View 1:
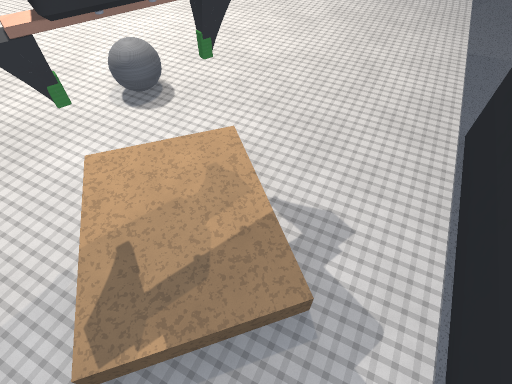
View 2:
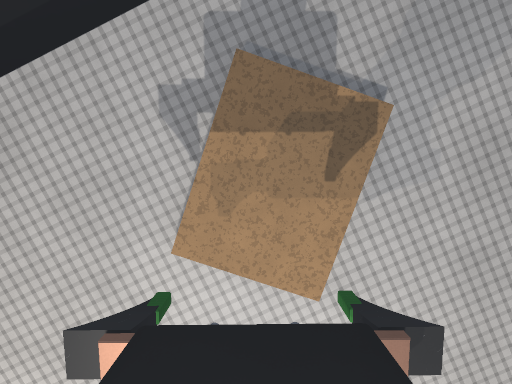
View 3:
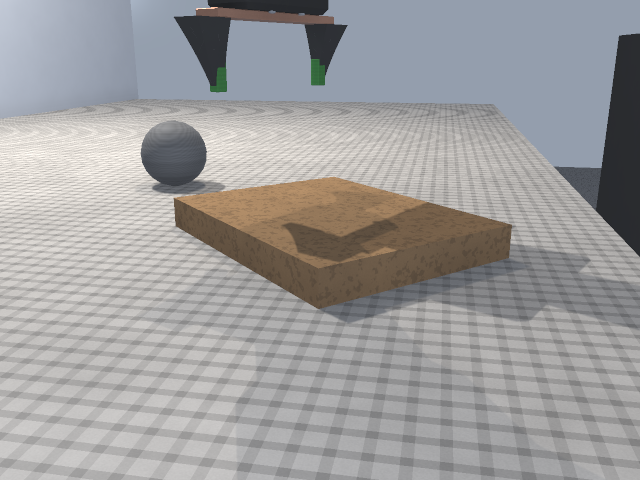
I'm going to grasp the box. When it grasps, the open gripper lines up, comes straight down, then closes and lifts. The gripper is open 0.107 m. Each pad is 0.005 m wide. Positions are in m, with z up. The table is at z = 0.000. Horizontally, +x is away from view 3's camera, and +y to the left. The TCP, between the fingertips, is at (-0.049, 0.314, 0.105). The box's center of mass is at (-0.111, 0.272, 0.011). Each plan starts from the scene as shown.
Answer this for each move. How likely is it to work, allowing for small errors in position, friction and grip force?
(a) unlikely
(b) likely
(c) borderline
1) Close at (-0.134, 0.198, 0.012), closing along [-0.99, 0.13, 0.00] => a
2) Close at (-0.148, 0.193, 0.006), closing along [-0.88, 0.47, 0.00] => a
